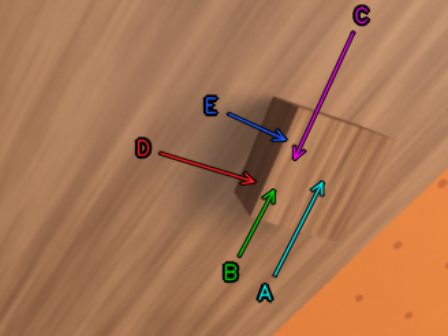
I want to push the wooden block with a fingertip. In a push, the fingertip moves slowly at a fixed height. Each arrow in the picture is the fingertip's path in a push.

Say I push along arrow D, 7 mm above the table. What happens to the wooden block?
It slides, and turns counterclockwise by about 20° (seen from above).
